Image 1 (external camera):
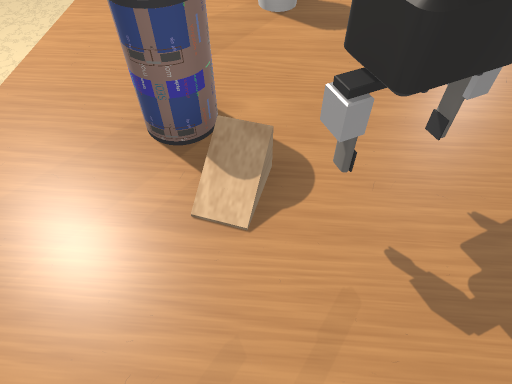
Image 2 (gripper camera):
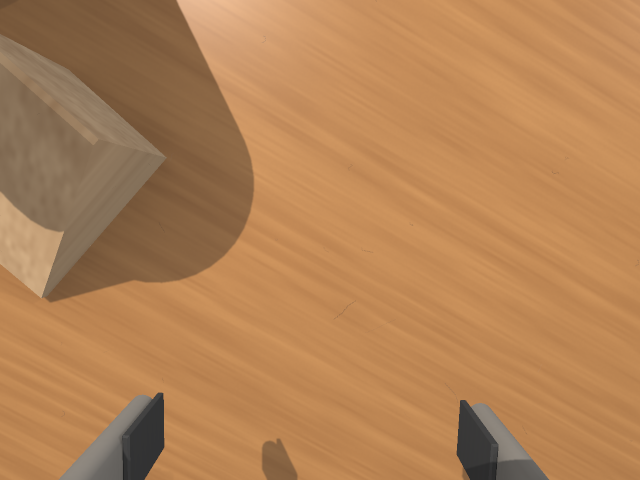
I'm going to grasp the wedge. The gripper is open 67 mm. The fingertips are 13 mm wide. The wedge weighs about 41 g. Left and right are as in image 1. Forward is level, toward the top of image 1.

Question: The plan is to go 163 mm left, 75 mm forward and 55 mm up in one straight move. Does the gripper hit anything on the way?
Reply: Yes.
